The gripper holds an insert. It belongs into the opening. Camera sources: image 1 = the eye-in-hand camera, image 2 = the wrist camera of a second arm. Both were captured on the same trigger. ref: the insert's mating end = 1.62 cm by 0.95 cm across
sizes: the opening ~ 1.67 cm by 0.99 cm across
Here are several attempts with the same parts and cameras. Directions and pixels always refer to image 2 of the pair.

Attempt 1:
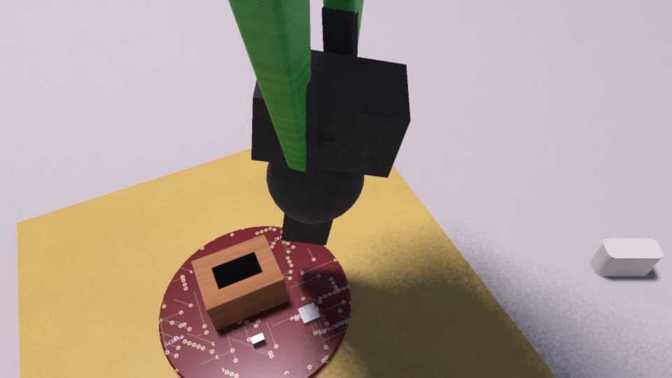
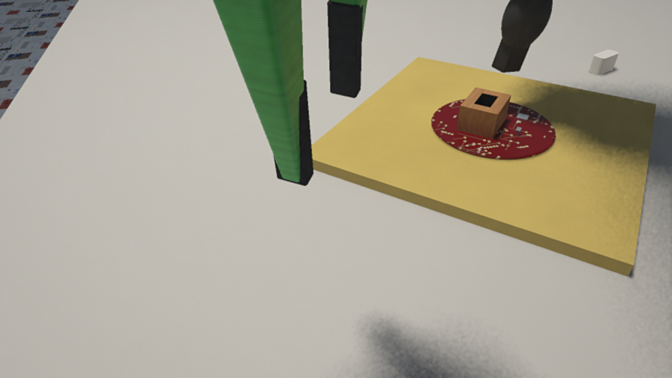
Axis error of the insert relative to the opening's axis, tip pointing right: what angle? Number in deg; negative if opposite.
-10
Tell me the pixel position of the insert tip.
(505, 69)
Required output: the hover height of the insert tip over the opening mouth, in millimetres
10

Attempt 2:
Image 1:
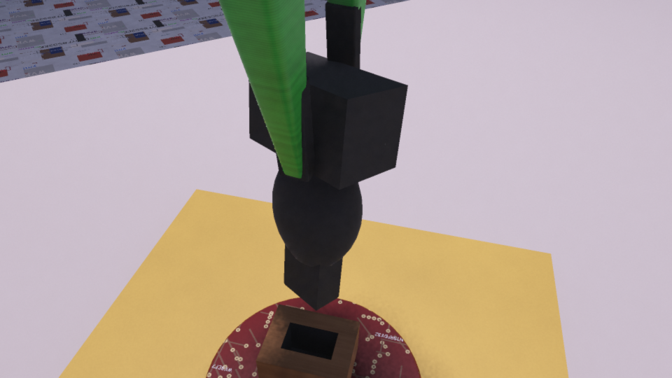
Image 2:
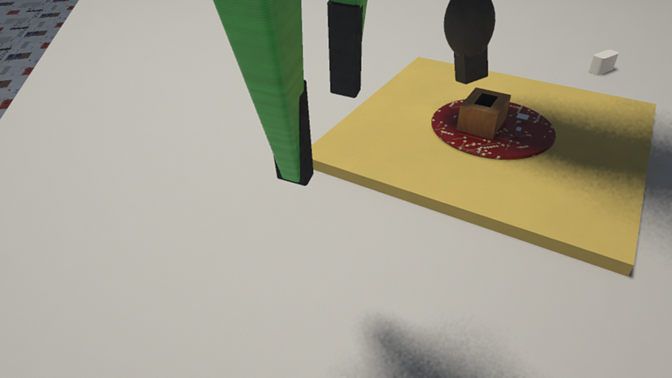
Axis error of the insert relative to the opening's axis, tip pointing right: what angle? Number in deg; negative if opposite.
11
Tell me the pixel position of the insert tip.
(471, 79)
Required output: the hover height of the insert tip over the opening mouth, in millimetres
12

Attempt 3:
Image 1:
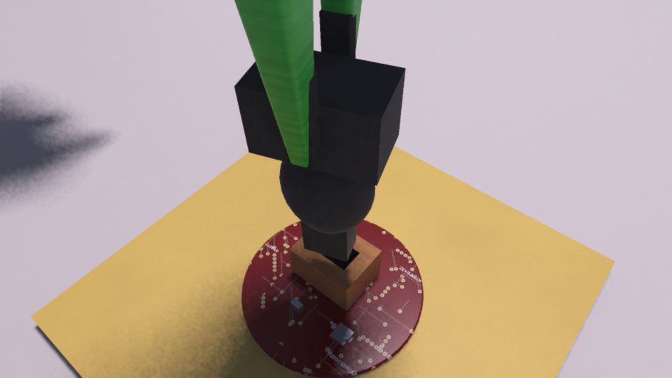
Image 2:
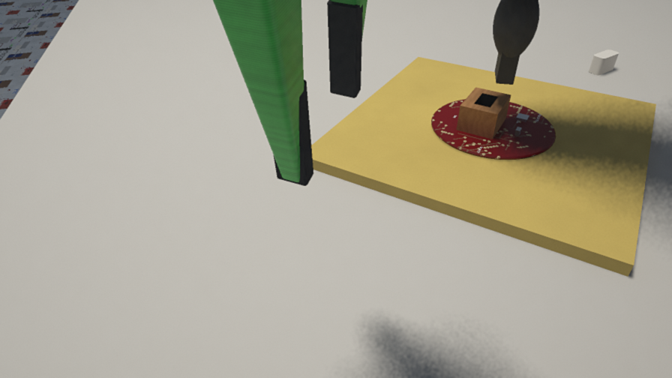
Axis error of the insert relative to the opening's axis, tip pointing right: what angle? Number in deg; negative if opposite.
0
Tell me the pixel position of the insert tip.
(503, 78)
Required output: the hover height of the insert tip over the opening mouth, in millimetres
14

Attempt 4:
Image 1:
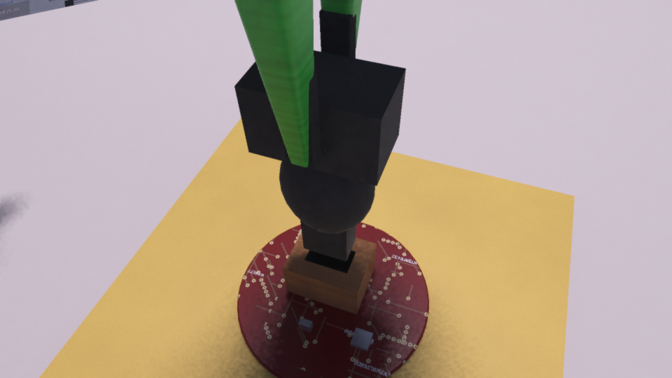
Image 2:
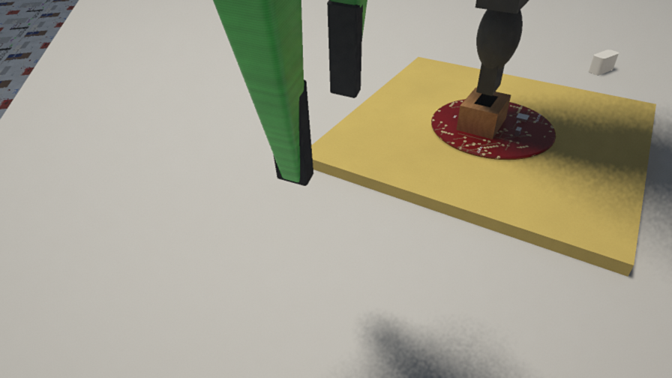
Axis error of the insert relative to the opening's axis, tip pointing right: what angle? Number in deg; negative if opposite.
0
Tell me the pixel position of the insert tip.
(488, 89)
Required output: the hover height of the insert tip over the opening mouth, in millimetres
7

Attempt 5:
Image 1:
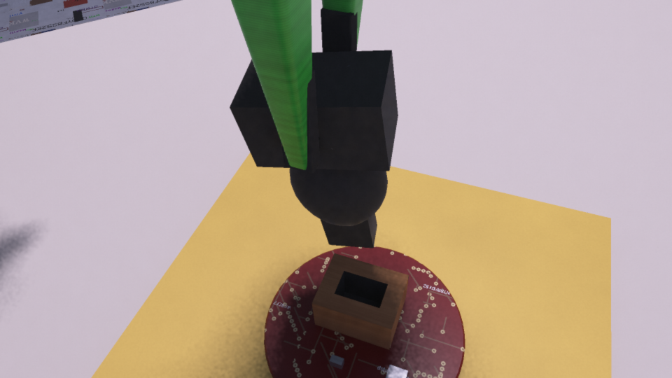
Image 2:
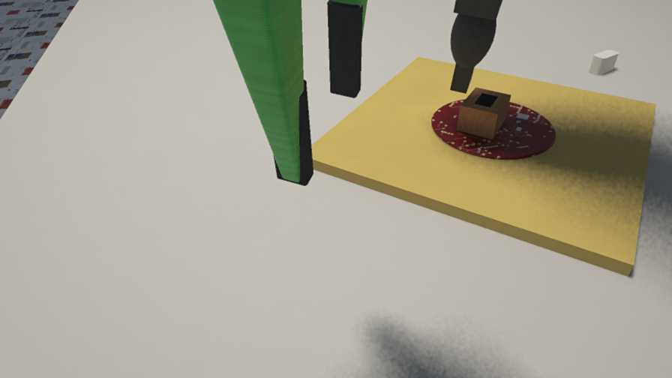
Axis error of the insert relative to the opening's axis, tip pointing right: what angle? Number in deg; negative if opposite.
-4
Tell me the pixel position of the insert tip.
(460, 85)
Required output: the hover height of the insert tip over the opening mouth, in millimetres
9

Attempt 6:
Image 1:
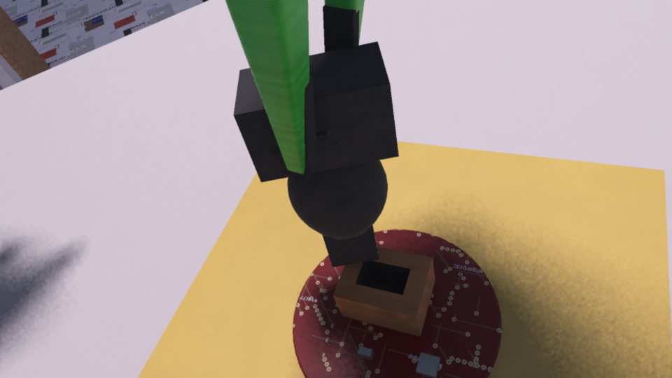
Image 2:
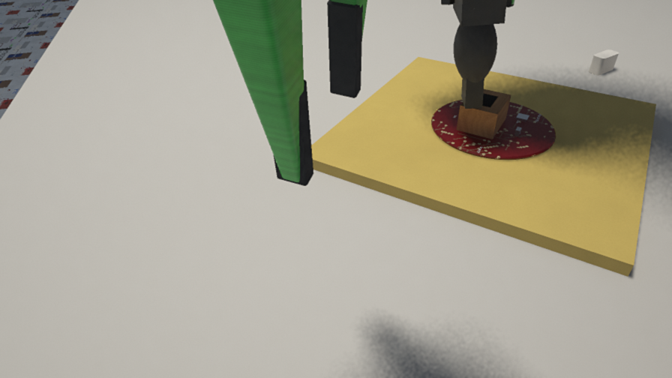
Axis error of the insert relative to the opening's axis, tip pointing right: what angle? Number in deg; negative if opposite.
6
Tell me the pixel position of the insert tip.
(471, 102)
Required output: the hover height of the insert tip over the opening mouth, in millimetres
2
